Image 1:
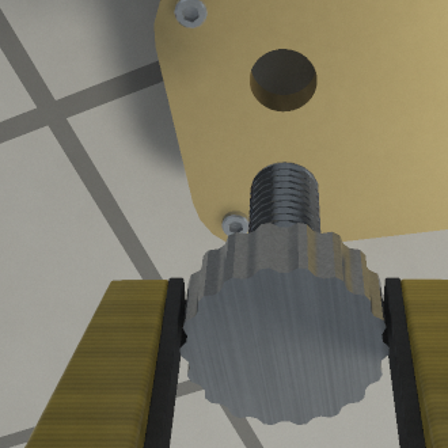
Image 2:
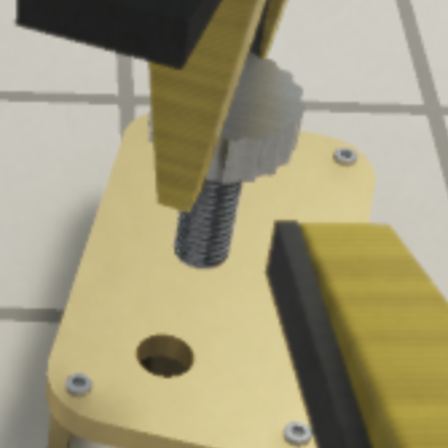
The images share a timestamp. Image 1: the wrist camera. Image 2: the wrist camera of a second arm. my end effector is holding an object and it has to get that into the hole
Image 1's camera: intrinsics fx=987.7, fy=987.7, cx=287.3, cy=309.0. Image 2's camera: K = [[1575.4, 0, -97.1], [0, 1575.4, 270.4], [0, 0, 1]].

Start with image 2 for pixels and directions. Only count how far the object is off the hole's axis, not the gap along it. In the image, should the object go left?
Yes
